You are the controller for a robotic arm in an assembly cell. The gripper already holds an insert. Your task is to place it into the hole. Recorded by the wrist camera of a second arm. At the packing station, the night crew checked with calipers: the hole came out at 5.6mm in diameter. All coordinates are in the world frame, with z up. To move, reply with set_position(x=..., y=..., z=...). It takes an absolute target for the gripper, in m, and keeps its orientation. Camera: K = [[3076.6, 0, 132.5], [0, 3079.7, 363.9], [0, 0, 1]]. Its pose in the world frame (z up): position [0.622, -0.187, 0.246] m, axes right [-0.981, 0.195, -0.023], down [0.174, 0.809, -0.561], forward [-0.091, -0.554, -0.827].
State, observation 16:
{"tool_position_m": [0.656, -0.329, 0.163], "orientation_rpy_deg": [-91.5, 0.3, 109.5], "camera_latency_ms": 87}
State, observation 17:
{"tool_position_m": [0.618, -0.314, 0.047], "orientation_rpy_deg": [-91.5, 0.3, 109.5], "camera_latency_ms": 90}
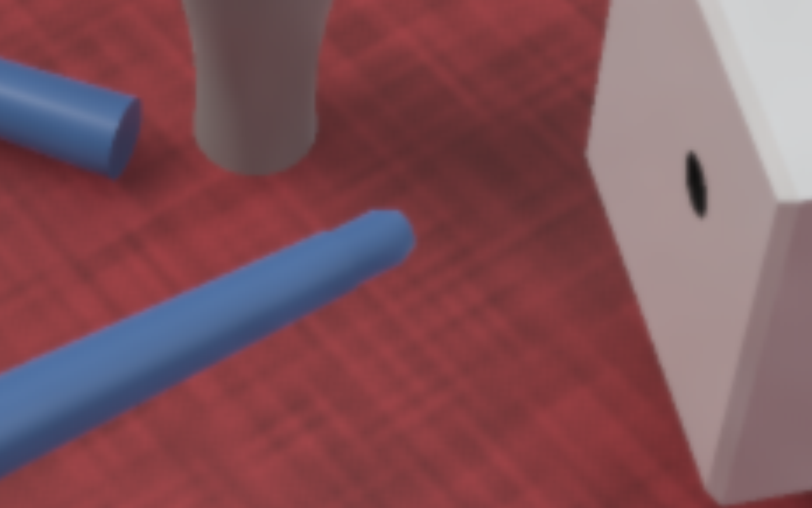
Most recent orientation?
[-91.5, 0.3, 109.5]
